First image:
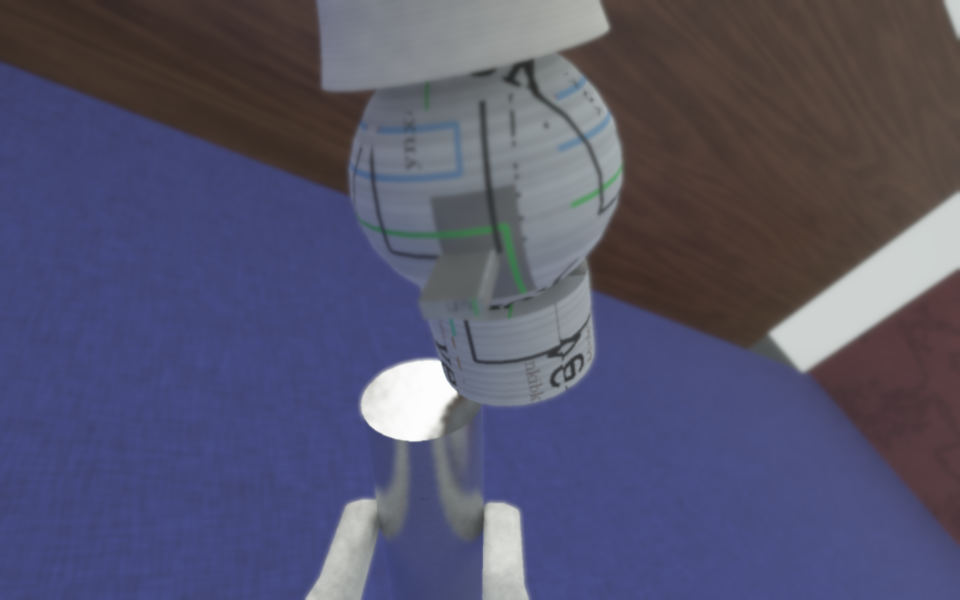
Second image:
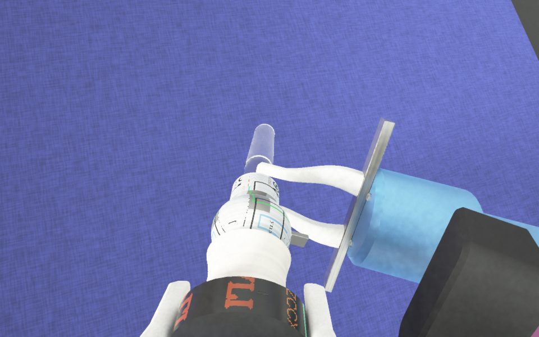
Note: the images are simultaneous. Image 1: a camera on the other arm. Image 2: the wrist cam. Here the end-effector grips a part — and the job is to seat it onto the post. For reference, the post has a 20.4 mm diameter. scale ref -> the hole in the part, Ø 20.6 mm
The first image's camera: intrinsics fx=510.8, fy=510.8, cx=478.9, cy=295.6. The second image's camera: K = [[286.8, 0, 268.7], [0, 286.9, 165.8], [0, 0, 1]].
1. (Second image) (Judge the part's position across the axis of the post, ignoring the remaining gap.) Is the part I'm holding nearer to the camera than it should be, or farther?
It's nearer than it should be.
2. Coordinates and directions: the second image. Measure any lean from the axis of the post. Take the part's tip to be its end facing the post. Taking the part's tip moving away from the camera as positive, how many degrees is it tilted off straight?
-10°
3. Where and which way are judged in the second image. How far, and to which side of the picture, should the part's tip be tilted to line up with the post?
2° to the right
